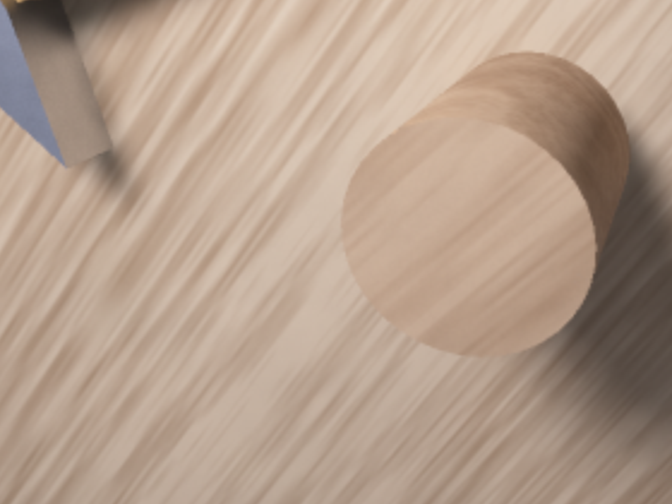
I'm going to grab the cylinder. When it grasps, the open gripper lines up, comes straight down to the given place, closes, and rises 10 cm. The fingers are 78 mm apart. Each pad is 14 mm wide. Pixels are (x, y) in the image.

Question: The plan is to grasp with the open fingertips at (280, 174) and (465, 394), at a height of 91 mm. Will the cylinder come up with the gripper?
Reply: No.
